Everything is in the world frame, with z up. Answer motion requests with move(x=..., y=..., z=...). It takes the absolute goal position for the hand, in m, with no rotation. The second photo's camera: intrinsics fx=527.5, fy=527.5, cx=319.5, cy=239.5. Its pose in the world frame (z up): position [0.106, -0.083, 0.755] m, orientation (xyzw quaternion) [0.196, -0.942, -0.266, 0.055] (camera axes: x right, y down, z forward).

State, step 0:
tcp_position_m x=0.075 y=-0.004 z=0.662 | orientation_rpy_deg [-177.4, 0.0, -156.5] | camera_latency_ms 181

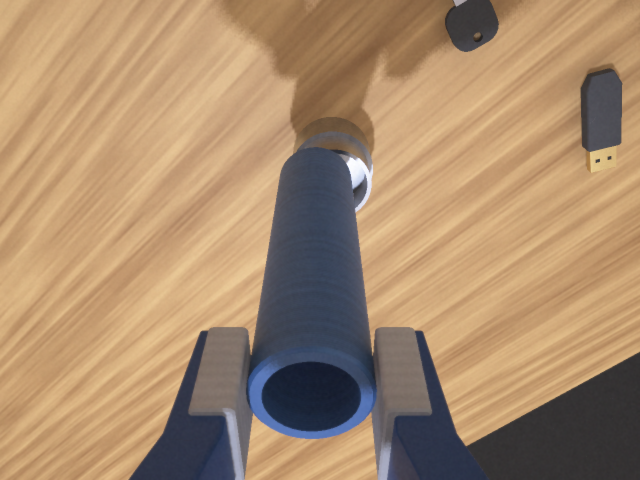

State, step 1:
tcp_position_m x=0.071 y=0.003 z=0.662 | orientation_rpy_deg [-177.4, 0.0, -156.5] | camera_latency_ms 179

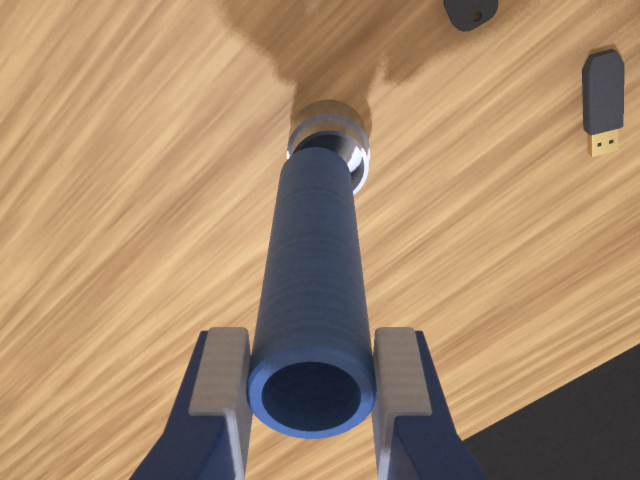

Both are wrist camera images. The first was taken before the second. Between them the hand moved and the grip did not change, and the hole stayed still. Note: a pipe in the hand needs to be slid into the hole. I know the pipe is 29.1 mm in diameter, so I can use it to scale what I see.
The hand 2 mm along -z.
move(x=0.071, y=0.003, z=0.660)
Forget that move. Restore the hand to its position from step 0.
move(x=0.075, y=-0.004, z=0.662)
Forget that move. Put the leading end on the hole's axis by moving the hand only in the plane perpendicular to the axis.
move(x=0.067, y=-0.001, z=0.662)
